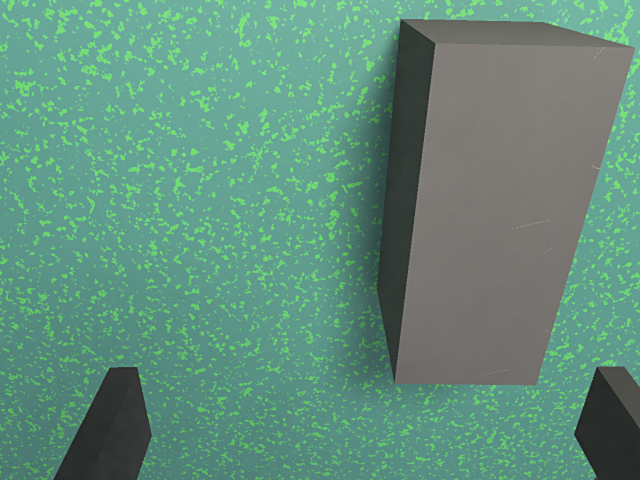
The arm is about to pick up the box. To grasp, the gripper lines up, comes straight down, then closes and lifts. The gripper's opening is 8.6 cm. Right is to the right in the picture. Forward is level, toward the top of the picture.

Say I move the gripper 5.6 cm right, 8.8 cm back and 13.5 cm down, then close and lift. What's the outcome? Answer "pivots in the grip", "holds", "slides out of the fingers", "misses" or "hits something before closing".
holds

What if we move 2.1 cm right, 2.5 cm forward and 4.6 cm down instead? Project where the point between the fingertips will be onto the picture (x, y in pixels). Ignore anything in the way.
(436, 186)
